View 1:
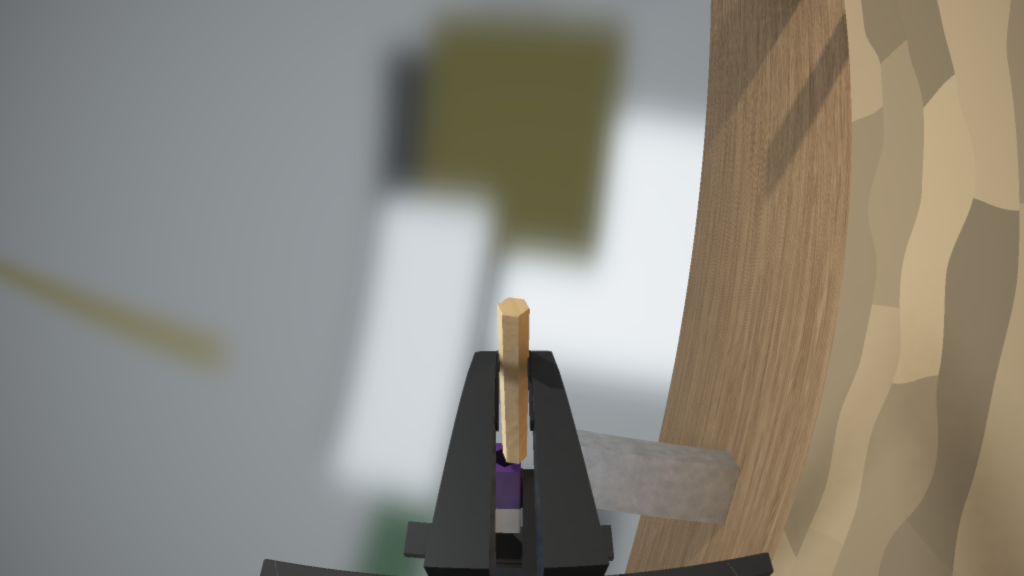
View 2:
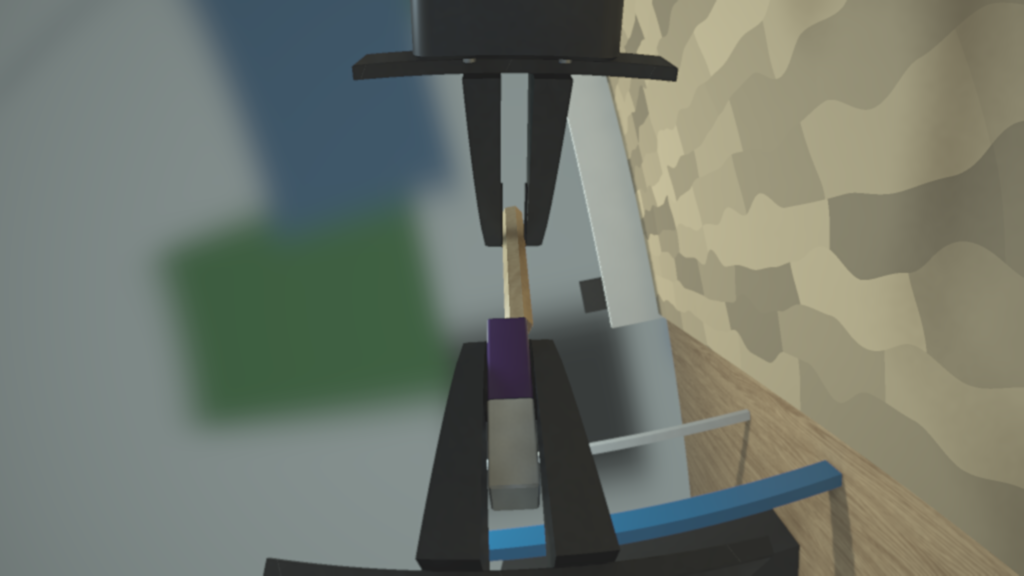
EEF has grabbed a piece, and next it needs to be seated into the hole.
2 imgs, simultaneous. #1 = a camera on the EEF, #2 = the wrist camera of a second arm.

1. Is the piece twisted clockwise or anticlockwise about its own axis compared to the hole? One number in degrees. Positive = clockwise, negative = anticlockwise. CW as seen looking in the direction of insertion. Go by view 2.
-19
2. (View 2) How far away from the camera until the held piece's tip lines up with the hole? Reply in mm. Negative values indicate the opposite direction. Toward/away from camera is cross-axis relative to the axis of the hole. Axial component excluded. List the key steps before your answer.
View 2: tip at (519,327), hole at (507,333)
View 1: tip at (514,454), hole at (505,457)
Let g be the gap along the axis, d the offset away from view 2's camera, and s the offset to the right in view 2
s ≈ 4.3 mm
In view 2 it looks 2.0 mm out along the axis: 0.69 g - 0.72 d + 0.01 s = 2.0
In view 1 it looks 0.9 mm out along the axis: 0.54 g + 0.84 d - 0.07 s = 0.9
Solving: g = 2.6 mm, d = -0.2 mm
Answer: 0.2
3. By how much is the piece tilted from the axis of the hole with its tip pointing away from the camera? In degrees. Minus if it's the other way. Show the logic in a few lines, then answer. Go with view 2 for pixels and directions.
Tip at (519,327)
50 mm back along its center line: (514,249)
If it were straight, that would be at (514,249)
The difference has a component of 0.0 px nearer to the camera
At about 1.88 px/mm, that's 0.0 / 1.88 = 0.0 mm
Its tail end leans asin(0.0 / 50) = 0° that way
Answer: 0
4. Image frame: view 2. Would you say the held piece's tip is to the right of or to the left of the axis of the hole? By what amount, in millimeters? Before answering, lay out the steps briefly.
Tip at (519,327), hole at (507,333)
Gap along the axis ≈ 2.6 mm
Pushed straight in, it lands at (519,332)
Its miss has a component of 12.0 px to the right
Scale that way ≈ 2.81 px/mm
Offset = 12.0 / 2.81 = 4.3 mm
Answer: 4.3 mm right
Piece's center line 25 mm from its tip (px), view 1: (514,419)
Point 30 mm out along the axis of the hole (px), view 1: (503,415)
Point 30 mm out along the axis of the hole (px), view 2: (505,281)
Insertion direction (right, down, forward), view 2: [0.05, 0.63, -0.77]
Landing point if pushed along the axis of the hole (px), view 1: (514,458)
